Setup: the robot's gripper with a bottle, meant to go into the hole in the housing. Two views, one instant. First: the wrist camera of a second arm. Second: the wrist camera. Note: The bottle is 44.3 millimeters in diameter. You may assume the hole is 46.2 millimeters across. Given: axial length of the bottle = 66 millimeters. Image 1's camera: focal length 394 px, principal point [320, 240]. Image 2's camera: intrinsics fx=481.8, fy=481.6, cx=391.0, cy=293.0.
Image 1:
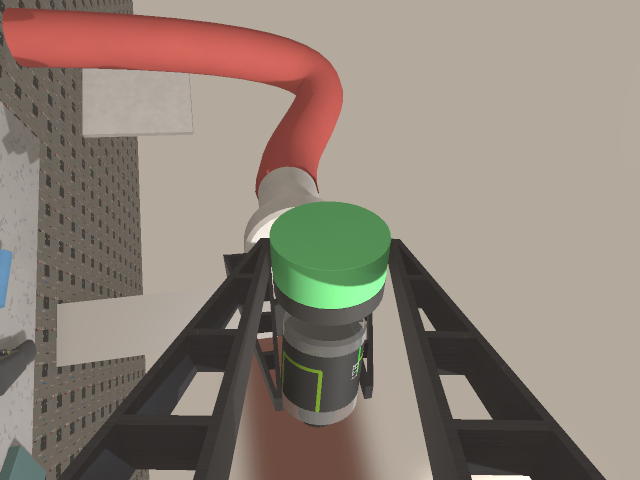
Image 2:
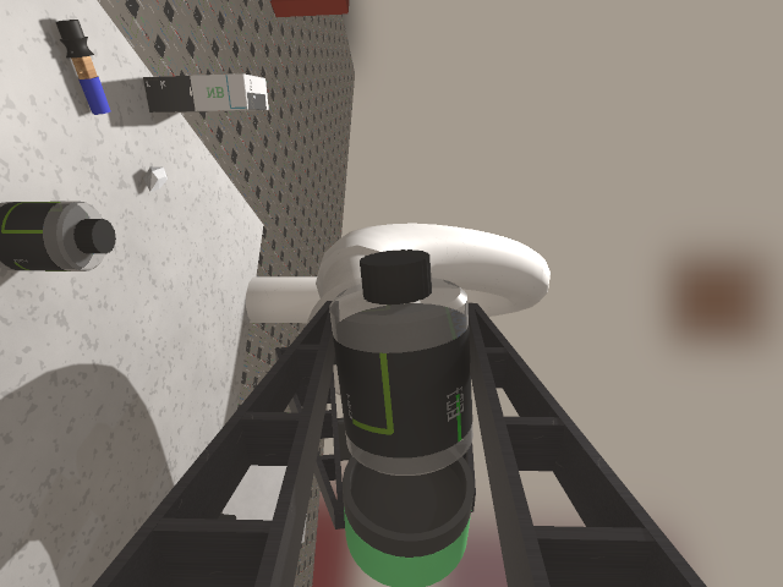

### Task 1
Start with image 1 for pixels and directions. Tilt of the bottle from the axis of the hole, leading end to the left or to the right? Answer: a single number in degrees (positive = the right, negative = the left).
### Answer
3.0
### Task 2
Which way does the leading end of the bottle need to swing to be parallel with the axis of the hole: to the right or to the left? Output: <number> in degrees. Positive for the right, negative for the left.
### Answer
-3.0
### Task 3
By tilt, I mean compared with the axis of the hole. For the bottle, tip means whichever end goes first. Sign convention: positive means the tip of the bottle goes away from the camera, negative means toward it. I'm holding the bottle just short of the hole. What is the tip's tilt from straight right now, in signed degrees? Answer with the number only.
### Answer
13.8
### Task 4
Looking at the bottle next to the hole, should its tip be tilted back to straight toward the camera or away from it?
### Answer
Its tip should be tilted back toward the camera.
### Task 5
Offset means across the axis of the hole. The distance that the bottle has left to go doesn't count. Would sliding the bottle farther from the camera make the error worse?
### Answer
Yes
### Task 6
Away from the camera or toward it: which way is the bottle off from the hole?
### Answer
away
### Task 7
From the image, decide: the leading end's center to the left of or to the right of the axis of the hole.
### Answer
Left
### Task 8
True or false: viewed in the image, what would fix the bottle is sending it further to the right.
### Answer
True
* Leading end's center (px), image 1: [325, 317]
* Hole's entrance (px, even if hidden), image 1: [328, 284]
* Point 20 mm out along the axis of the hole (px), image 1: [327, 314]
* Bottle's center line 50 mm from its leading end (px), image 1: [318, 391]
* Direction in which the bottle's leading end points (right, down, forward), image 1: [0.07, -0.93, -0.37]
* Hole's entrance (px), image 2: [408, 479]
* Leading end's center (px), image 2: [410, 438]
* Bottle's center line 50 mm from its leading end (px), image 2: [398, 304]
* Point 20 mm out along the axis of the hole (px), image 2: [409, 443]
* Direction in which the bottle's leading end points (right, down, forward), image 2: [0.09, 0.95, 0.29]
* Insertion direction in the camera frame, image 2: [-0.01, 0.87, 0.50]
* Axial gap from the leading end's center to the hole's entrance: 29.7 mm
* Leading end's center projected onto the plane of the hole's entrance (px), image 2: [408, 493]
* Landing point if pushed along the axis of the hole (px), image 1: [326, 275]
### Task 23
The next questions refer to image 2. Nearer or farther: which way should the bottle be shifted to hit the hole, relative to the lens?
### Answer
Farther
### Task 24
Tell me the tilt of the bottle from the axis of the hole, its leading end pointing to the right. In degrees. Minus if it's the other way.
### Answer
6.1
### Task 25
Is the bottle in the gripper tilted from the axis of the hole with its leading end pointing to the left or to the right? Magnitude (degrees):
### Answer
Right, 6.1 deg
